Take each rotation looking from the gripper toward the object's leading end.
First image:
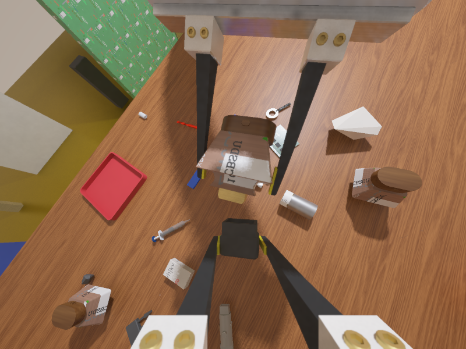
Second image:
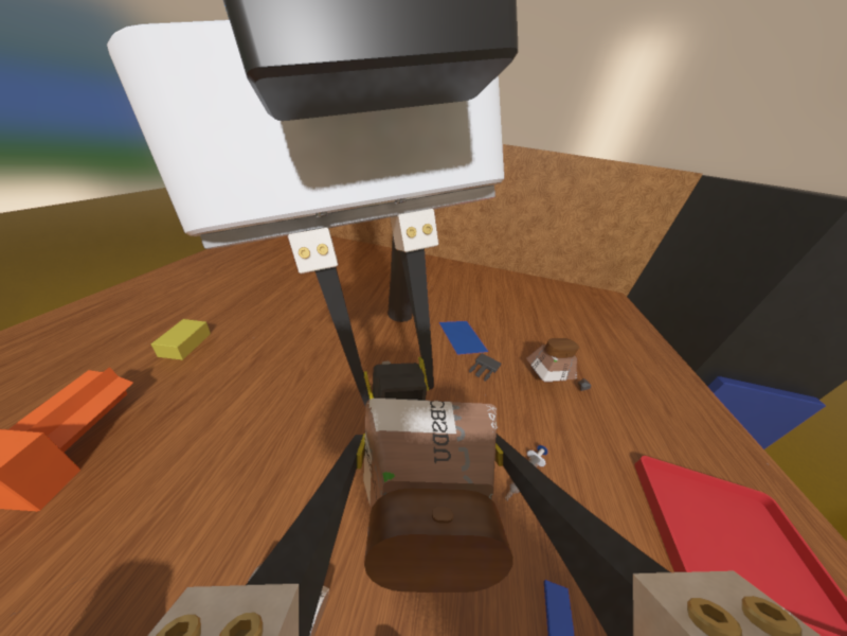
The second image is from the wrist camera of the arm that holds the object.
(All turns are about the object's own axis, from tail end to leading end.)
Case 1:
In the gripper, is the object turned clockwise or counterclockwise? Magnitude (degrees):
Clockwise, 4 deg

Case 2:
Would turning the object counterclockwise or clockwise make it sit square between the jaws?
Counterclockwise
